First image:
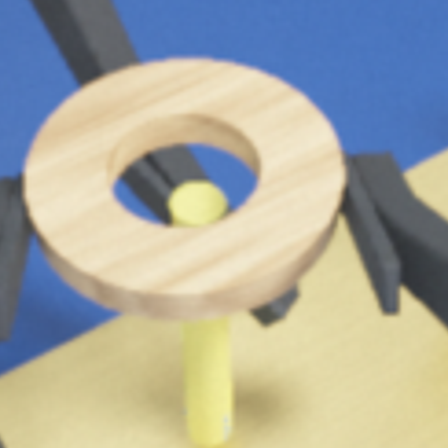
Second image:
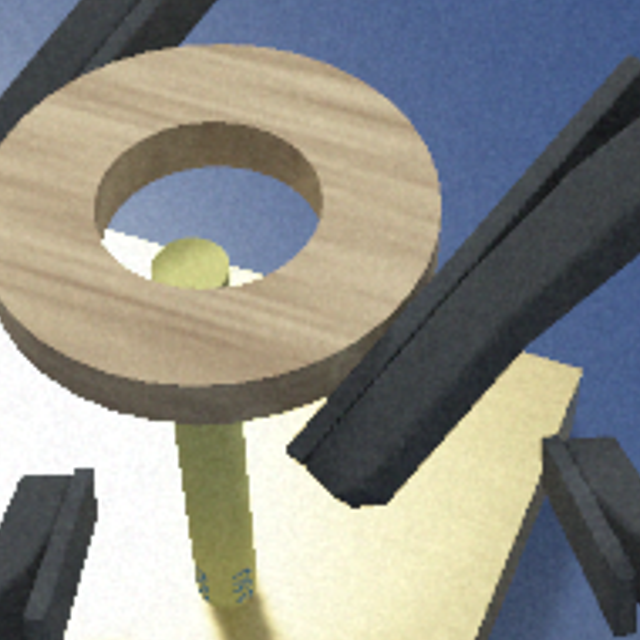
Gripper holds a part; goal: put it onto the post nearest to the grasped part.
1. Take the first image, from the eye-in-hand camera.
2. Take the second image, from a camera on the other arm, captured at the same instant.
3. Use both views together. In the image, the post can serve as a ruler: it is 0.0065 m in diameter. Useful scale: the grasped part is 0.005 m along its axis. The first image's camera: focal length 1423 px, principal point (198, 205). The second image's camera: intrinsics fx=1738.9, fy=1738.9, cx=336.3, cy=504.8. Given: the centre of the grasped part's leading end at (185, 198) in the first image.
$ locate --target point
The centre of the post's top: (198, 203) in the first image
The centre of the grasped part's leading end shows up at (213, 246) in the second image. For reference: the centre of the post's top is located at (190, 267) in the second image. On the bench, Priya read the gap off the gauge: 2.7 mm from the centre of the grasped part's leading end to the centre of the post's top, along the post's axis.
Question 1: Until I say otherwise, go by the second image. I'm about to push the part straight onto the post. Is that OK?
Yes. It's lined up and straight, so push it straight on.
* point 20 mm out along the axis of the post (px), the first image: (192, 81)
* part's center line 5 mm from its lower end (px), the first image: (183, 169)
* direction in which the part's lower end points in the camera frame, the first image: [0.03, 0.66, 0.75]
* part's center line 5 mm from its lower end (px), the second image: (208, 202)
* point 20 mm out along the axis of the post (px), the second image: (168, 80)
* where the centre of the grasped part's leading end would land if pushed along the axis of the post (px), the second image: (215, 269)
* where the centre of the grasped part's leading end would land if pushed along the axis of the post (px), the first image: (186, 213)
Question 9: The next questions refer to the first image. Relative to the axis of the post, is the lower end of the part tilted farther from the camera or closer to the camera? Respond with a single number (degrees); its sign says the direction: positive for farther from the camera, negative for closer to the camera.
0
